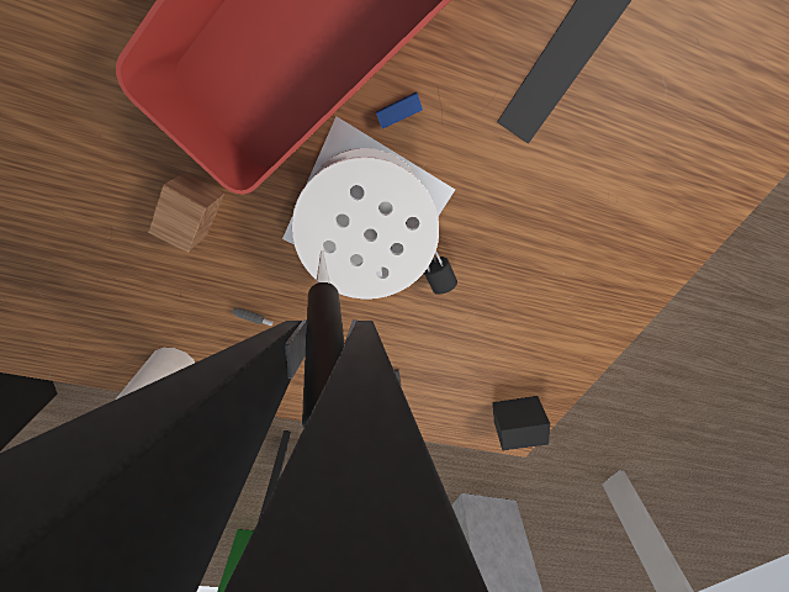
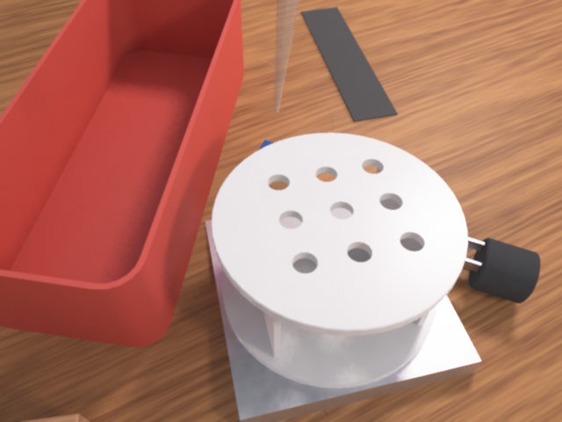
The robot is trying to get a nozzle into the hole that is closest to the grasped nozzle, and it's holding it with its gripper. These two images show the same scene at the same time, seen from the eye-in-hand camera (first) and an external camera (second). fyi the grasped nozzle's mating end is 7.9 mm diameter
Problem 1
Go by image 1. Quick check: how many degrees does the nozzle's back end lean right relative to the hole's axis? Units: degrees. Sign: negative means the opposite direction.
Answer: 7
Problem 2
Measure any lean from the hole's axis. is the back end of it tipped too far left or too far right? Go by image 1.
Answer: right
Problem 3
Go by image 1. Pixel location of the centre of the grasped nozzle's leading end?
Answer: (322, 251)
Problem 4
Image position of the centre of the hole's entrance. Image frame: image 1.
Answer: (342, 220)
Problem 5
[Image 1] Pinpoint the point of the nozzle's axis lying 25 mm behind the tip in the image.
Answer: (322, 270)
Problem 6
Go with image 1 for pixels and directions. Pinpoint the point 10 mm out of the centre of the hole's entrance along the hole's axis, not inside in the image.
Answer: (341, 225)
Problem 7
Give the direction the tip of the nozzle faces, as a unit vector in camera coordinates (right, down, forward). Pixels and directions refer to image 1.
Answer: [-0.20, -0.49, 0.85]
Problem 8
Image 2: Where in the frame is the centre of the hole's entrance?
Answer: (290, 219)
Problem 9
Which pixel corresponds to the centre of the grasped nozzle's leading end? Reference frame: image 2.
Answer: (276, 111)
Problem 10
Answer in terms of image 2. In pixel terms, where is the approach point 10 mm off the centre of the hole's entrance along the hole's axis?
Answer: (291, 203)
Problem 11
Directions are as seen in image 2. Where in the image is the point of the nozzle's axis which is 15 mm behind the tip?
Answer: (280, 68)
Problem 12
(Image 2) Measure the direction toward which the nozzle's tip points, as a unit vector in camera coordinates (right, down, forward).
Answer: [-0.10, 0.72, 0.69]
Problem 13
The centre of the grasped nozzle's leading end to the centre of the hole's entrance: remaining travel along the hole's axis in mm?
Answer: 59.3 mm
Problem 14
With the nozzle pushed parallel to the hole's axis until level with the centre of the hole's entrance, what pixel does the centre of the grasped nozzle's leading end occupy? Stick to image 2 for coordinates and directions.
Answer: (276, 227)
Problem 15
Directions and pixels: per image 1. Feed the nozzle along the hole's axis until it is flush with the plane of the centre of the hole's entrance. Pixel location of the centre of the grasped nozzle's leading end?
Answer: (332, 219)
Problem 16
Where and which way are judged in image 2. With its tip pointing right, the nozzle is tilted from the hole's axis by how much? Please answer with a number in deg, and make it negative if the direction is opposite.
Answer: -5
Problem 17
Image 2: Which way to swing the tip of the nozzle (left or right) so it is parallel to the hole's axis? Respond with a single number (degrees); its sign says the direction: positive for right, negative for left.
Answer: 5
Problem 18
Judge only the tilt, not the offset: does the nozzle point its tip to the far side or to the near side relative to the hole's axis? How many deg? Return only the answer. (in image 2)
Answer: 5° to the near side
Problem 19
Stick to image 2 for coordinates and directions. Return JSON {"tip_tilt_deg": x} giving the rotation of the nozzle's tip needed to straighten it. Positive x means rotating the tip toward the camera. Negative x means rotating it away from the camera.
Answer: {"tip_tilt_deg": -5}
